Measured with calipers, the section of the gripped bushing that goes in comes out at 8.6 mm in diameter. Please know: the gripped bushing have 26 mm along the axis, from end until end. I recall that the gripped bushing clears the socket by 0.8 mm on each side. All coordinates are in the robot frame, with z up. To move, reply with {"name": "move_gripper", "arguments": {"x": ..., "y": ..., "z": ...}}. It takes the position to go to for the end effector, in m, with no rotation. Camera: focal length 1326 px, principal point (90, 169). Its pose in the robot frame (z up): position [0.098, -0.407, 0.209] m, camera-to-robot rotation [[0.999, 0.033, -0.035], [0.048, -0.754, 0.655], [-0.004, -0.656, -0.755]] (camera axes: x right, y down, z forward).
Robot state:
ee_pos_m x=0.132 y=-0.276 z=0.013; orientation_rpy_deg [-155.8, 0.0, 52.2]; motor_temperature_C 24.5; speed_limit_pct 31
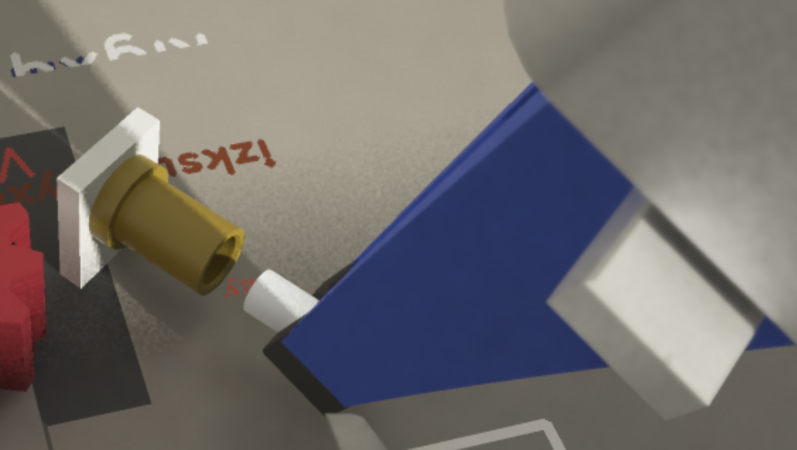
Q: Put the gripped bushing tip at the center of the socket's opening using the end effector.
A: {"name": "move_gripper", "arguments": {"x": 0.126, "y": -0.270, "z": 0.013}}
